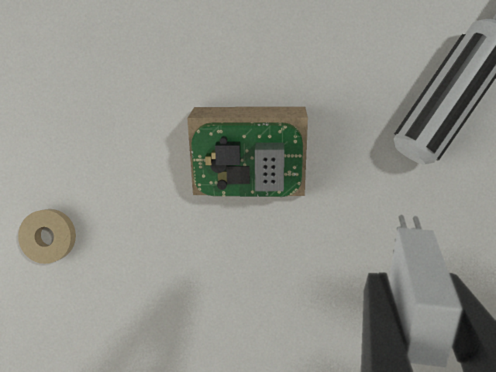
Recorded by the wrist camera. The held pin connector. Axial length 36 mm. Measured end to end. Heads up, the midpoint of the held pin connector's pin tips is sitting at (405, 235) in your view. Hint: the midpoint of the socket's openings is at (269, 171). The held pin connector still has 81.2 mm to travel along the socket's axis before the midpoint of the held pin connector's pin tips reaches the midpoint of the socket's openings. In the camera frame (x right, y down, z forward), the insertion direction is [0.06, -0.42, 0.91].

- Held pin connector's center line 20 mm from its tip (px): (417, 283)
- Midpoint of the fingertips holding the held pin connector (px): (407, 278)
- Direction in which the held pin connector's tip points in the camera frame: [0.16, -0.44, 0.88]
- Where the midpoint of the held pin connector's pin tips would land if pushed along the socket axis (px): (356, 136)
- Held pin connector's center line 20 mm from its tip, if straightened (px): (428, 281)
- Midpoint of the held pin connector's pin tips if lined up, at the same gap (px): (265, 282)
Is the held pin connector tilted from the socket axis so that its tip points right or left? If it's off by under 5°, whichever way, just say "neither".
Right
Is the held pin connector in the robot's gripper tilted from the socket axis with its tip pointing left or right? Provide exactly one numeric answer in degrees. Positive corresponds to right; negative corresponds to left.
6
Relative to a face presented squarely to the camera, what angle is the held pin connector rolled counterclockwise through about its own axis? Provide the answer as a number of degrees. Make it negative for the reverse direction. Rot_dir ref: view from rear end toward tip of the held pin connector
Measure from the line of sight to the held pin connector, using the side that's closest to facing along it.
-20
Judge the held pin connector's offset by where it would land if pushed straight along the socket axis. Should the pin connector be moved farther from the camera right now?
Yes
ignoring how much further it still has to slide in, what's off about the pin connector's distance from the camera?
it's too close
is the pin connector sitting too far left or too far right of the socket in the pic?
too far right
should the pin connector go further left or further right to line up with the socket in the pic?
further left
